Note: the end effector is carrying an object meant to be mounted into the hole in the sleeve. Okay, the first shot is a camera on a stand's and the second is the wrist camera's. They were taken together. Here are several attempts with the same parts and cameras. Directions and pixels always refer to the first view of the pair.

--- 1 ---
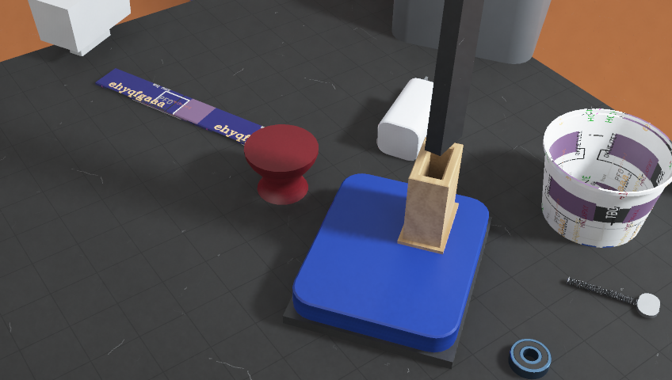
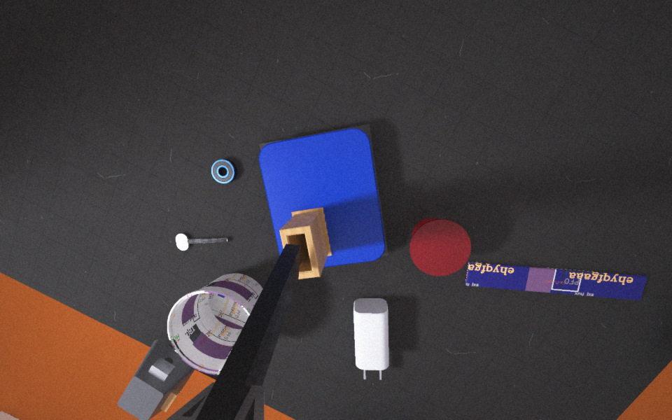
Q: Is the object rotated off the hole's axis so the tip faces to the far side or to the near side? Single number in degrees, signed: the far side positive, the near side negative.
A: -7

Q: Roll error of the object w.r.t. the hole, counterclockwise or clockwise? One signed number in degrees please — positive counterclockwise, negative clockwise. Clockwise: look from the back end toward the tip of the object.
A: -16

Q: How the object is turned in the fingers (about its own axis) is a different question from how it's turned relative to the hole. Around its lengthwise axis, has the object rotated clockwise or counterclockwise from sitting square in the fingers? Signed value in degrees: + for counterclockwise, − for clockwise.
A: -5

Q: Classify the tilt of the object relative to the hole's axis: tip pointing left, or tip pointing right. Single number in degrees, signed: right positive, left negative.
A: -1

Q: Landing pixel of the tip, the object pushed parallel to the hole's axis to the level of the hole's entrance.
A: (441, 161)

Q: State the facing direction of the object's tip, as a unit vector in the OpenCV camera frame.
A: [-0.05, 0.81, 0.58]

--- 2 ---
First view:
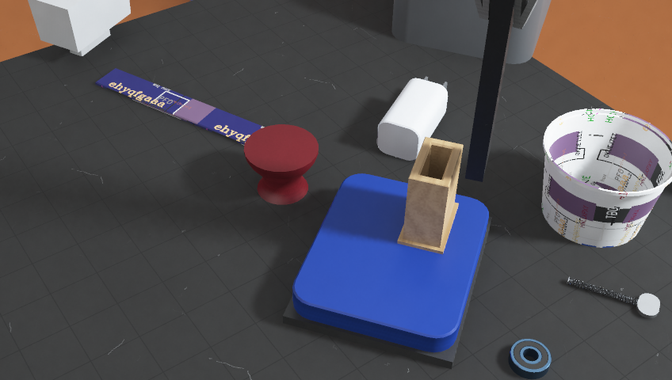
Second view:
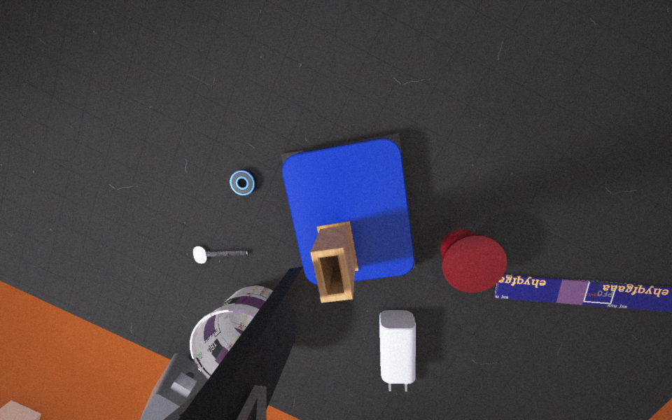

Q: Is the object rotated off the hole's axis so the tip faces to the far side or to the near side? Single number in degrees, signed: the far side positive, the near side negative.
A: +6

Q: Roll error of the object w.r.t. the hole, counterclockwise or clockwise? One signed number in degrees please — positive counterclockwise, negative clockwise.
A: +2

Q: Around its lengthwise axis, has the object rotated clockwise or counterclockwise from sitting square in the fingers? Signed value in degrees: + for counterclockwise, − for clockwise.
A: +13

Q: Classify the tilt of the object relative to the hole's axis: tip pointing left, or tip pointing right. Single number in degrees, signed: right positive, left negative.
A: 0

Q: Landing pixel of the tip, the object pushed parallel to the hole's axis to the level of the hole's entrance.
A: (477, 165)

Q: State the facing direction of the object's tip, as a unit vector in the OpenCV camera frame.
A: [0.01, 0.67, 0.75]

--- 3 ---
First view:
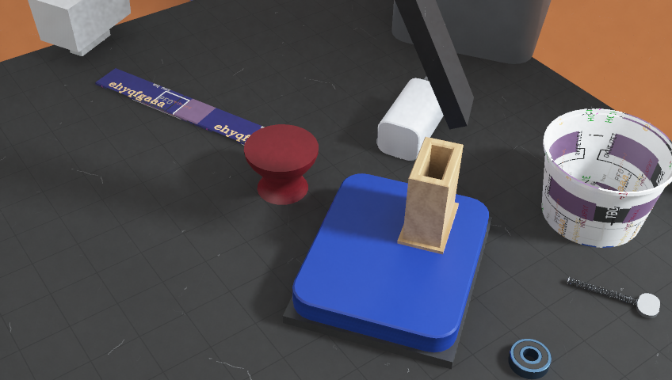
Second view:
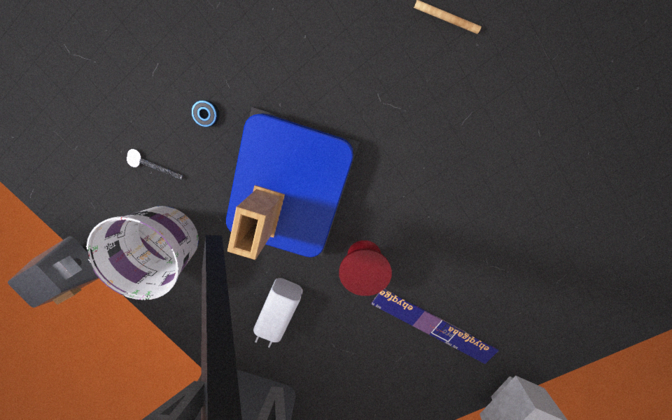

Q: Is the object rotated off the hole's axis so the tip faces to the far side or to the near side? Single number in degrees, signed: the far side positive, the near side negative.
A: -2

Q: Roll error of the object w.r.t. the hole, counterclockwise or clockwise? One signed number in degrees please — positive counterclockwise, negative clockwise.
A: +4

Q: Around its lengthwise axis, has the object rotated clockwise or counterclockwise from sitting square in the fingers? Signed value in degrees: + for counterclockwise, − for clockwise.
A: -14

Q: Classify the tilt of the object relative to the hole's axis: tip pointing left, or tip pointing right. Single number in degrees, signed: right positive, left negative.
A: +25

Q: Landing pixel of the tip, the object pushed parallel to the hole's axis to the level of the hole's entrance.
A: (454, 164)

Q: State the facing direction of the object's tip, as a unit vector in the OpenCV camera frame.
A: [0.40, 0.74, 0.54]

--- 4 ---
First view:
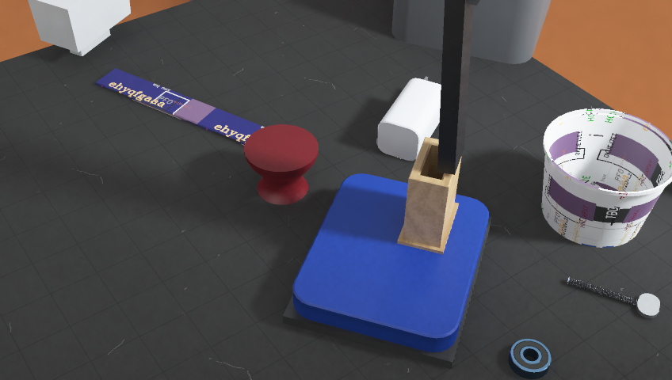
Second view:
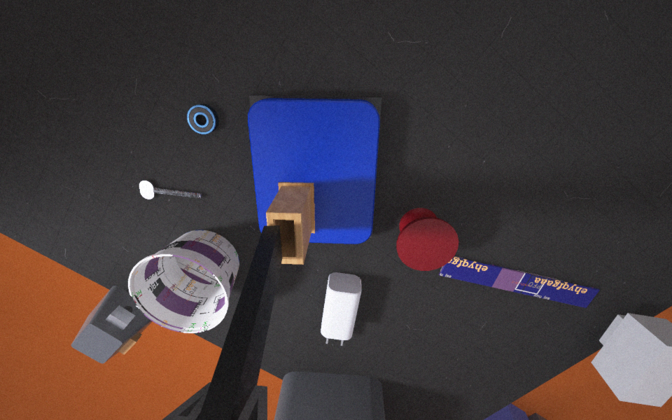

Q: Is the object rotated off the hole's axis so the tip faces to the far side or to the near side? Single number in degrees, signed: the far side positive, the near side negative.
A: -4

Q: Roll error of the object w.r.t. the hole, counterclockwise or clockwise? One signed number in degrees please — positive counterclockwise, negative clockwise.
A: 0

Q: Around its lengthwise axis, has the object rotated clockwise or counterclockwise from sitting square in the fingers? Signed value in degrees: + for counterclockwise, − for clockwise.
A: 0

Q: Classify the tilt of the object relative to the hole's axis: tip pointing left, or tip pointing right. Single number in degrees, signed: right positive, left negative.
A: +4

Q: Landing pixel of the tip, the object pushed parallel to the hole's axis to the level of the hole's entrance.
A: (450, 161)

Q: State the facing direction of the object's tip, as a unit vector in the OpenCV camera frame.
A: [0.04, 0.78, 0.62]

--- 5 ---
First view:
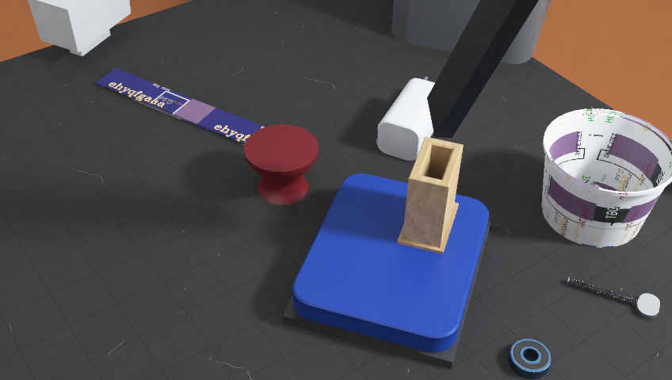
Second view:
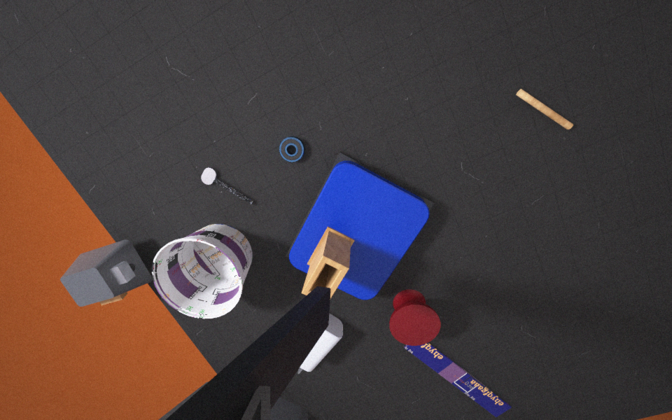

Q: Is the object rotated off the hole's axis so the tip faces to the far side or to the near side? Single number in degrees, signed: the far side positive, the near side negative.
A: +13

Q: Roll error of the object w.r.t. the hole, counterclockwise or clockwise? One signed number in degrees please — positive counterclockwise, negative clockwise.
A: +27

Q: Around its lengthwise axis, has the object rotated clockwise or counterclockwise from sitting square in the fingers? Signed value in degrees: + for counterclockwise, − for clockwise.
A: -2

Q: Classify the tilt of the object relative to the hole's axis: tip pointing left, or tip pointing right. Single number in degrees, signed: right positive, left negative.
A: -15

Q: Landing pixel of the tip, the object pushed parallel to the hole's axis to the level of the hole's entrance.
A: (433, 162)

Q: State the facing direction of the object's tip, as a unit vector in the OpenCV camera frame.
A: [-0.24, 0.51, 0.83]

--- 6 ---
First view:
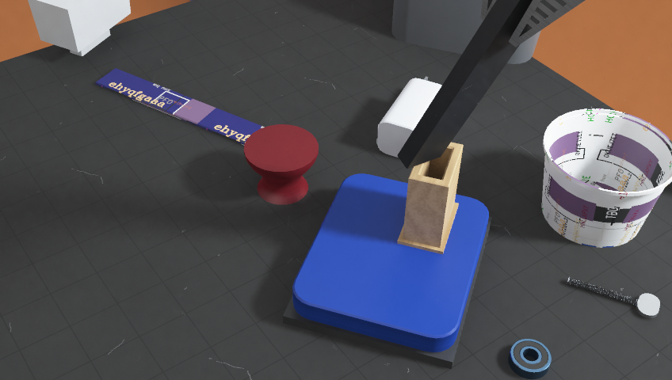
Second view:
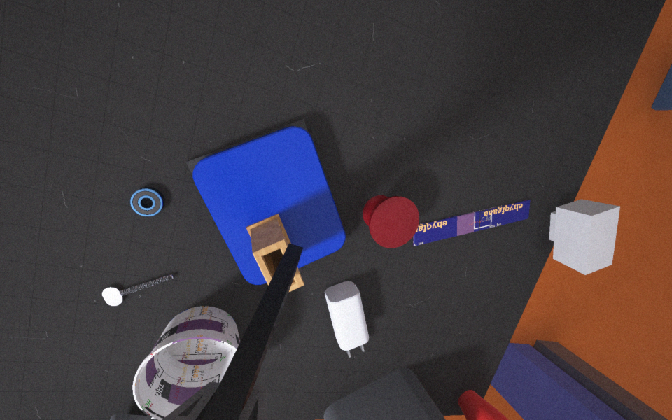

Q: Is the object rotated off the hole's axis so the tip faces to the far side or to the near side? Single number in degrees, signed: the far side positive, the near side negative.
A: +7

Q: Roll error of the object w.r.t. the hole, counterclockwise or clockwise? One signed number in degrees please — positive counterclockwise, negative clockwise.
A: -36

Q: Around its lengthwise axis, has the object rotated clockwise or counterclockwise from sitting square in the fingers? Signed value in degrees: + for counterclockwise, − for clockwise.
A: -17

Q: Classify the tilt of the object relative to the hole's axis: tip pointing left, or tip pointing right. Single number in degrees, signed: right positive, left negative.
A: -20

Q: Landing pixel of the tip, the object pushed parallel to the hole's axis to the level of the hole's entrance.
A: (418, 161)

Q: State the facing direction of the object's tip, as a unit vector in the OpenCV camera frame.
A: [-0.33, 0.57, 0.75]
